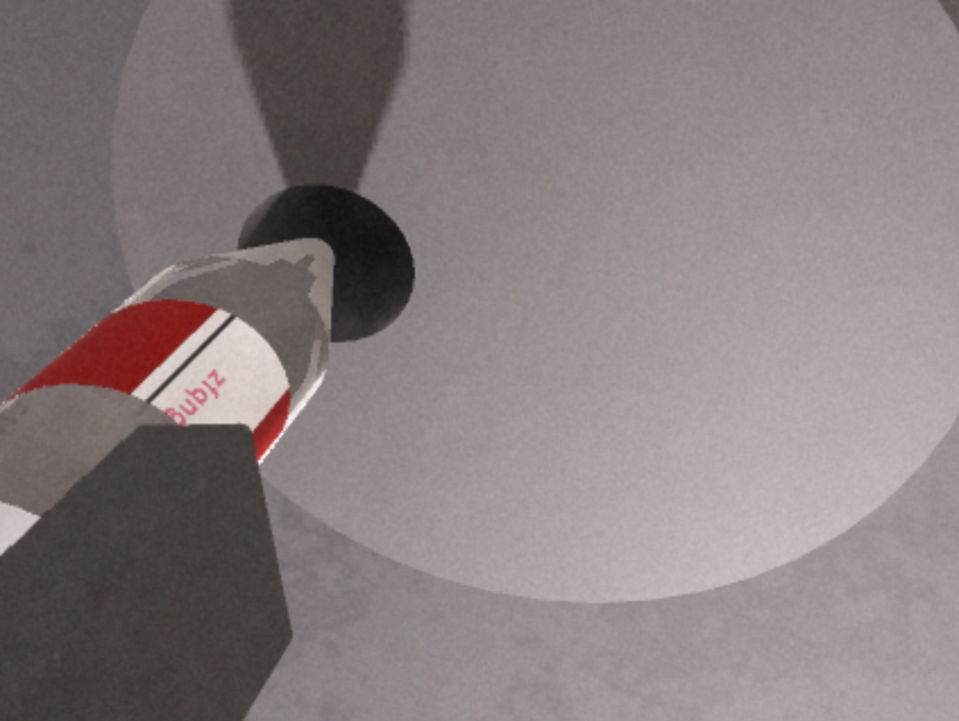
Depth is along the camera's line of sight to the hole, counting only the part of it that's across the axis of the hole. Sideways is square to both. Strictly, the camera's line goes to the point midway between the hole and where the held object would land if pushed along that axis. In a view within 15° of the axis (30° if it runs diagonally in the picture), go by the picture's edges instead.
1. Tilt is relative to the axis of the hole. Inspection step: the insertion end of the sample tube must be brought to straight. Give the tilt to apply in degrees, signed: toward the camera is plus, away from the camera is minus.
3.1°
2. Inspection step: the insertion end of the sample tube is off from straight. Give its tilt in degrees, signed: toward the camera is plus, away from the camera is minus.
-3.1°
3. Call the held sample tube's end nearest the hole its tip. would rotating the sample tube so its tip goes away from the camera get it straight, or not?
no
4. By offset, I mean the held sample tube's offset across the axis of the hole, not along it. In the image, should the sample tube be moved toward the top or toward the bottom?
Bottom
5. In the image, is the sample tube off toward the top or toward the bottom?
Top
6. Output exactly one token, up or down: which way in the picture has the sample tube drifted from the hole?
up
